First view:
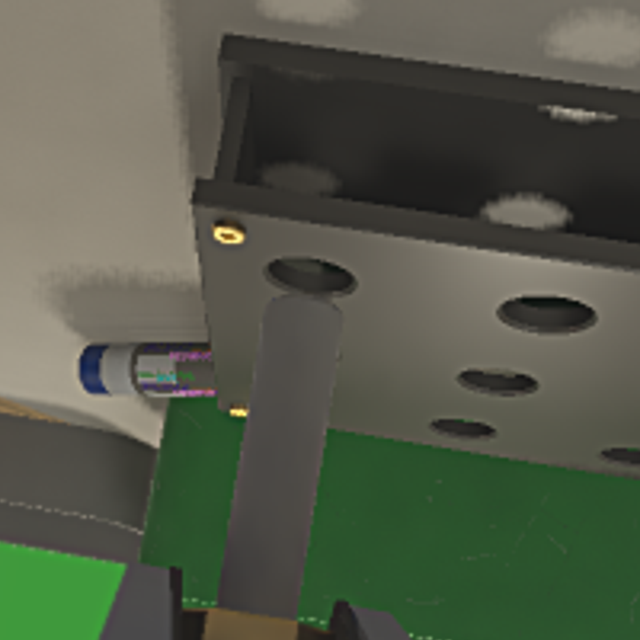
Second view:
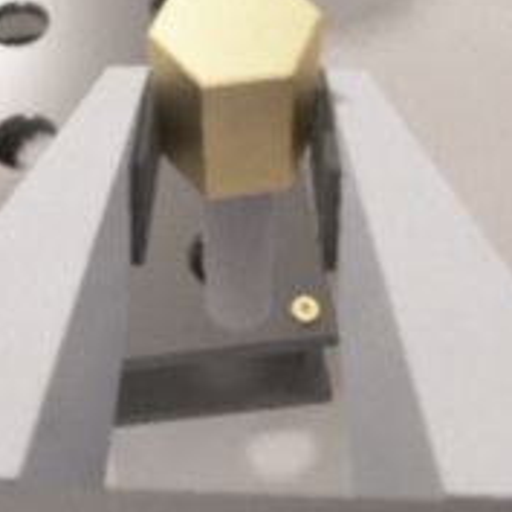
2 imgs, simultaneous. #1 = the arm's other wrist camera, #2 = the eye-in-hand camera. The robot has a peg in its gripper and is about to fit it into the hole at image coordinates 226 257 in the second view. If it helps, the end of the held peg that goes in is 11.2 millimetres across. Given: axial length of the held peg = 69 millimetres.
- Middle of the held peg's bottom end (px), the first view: (305, 306)
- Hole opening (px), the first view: (310, 278)
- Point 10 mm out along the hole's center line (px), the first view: (298, 340)
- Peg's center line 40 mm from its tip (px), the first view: (259, 589)
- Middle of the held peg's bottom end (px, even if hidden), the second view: (239, 306)
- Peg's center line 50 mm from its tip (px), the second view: (236, 116)
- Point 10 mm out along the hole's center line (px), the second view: (226, 226)
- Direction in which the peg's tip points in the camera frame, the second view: [0.06, 0.65, 0.76]
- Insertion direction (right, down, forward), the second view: [0.04, 0.64, 0.76]
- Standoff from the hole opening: 11.3 mm
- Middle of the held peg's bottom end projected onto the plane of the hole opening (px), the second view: (238, 340)
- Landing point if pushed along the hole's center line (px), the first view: (319, 227)
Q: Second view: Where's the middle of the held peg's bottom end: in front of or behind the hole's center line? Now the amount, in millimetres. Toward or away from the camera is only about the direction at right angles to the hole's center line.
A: In front, 17.6 mm
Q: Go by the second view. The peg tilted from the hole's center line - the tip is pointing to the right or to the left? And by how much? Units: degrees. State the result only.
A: Right, 1°
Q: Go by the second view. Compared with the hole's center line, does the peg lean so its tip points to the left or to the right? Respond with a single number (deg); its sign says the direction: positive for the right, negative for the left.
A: 1
